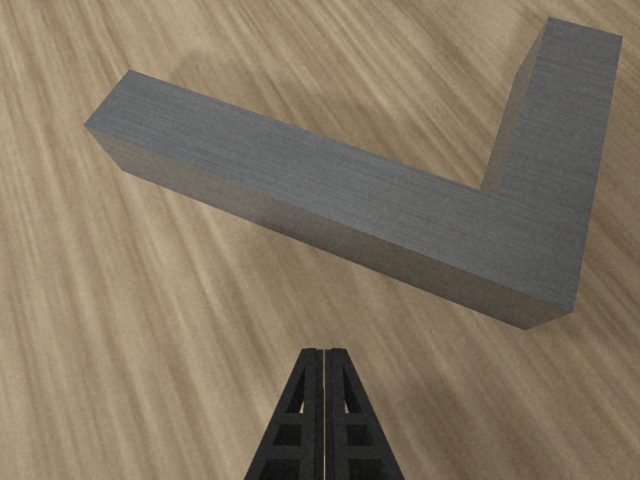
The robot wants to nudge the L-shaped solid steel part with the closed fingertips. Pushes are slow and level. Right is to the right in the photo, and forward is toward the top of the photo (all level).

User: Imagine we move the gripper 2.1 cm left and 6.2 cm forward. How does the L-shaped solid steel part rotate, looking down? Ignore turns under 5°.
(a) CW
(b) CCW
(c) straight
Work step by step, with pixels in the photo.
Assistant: The push goes from (324, 360) to (259, 161).
In the photo, it goes mostly up.
The center of mass is at (400, 172). Projected to the push's height, it's at (402, 168).
The push's line passes left of the center of mass.
Pushing up, left of the center of mass, turns it clockwise.
Answer: a
